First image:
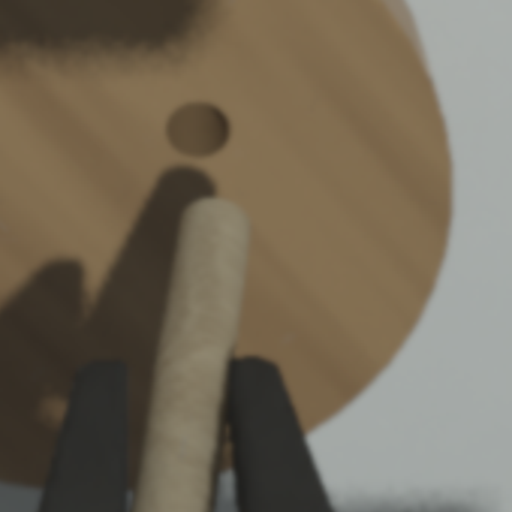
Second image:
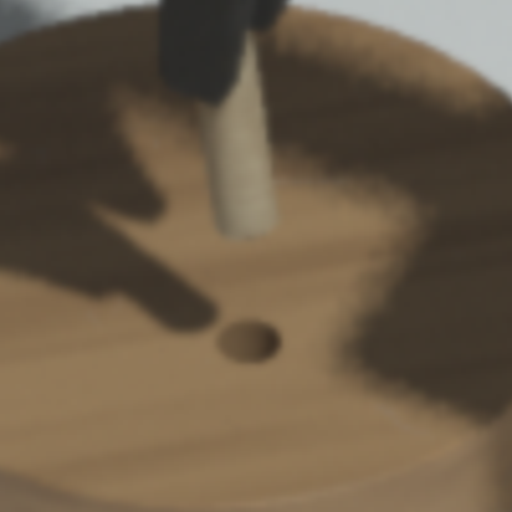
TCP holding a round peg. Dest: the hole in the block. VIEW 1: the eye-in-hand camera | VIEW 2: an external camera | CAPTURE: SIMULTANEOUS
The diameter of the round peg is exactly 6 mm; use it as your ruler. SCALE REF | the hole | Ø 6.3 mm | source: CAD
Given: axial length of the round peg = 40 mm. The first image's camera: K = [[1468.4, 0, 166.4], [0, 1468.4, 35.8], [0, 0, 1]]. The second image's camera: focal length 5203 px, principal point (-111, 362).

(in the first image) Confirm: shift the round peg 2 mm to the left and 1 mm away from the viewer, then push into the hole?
No. Swing the round peg's tail end 6.3° to the right and 10.6° toward the viewer, pivoting on its tip. Then make that move, and slide it straight in.
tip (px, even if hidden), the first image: (216, 218)
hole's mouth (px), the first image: (198, 129)
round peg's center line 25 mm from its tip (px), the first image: (180, 460)
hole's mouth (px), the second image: (249, 342)
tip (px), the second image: (247, 228)
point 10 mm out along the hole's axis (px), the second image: (248, 263)
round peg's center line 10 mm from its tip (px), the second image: (233, 135)
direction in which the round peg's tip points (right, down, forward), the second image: [0.16, 0.83, 0.53]
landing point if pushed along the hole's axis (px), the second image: (247, 354)
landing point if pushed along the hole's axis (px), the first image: (215, 124)
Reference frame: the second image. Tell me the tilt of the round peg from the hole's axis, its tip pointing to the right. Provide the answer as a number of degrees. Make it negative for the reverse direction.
7.0
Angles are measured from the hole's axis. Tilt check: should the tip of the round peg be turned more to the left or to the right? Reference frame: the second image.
left
